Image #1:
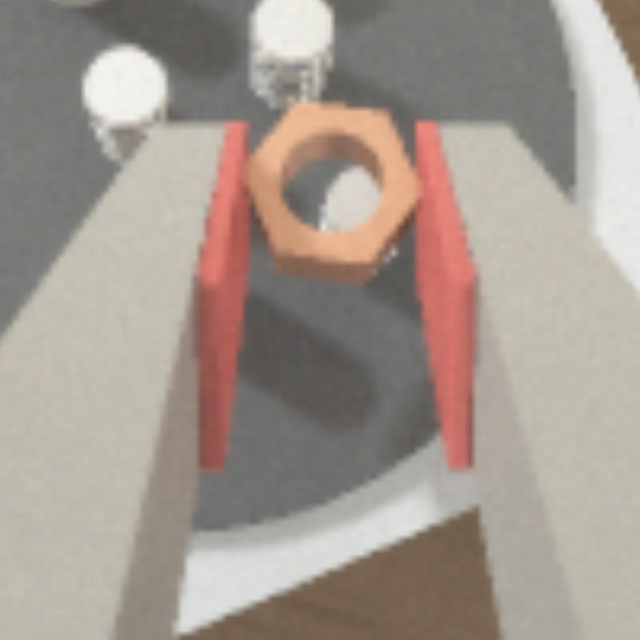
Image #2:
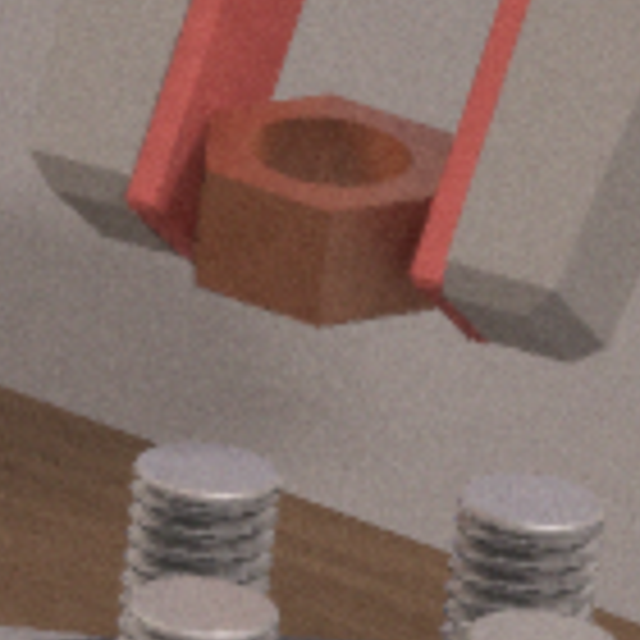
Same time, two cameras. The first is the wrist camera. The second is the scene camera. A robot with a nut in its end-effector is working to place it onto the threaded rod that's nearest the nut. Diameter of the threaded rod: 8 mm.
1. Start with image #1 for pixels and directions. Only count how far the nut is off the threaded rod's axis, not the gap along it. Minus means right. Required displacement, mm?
-3.9 mm
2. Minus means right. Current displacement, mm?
3.9 mm
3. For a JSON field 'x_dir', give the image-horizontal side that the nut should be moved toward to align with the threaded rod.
right
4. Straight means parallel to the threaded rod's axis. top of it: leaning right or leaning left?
left
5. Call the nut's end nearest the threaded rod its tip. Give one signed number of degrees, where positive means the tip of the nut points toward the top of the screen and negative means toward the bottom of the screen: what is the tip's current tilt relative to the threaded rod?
-5
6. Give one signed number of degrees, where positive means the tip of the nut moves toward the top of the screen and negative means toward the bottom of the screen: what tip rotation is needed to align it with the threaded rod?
5
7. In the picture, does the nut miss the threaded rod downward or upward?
It misses downward in the picture.
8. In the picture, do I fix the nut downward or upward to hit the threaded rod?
Fix it upward in the picture.
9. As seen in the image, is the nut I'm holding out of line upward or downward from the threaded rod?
downward
